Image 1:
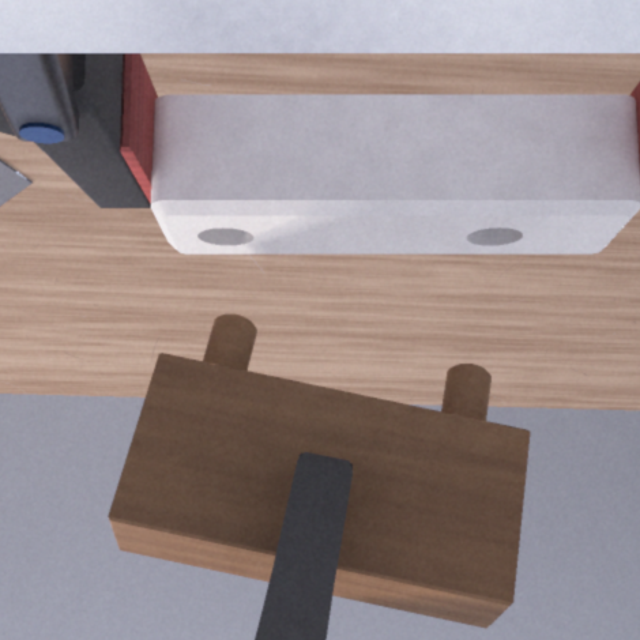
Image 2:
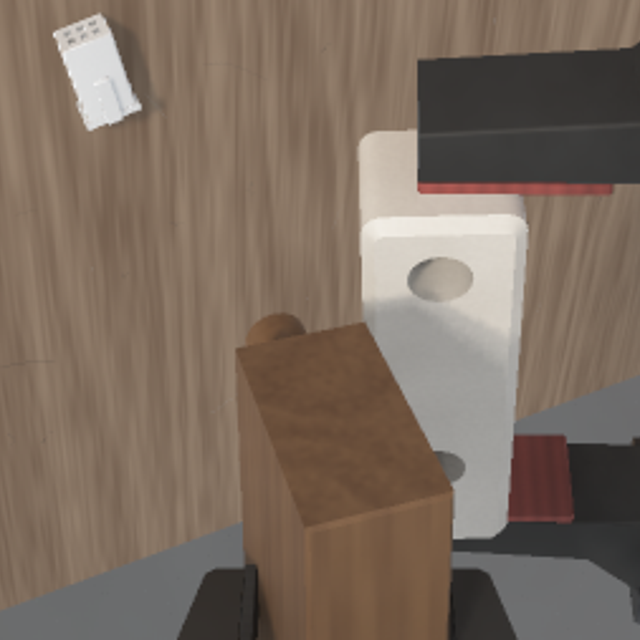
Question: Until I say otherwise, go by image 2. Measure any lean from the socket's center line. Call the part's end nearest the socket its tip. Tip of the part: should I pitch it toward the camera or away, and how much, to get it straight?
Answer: Toward, 11°

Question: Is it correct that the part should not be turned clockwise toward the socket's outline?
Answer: Yes

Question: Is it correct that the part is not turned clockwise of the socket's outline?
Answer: No

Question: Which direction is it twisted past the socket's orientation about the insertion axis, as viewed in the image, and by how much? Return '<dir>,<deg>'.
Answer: clockwise,3

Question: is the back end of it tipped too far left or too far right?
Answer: right

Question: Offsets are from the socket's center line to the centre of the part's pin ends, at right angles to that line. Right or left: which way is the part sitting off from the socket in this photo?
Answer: left

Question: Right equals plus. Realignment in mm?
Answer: 20 mm

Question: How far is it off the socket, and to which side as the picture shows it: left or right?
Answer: 20 mm to the left
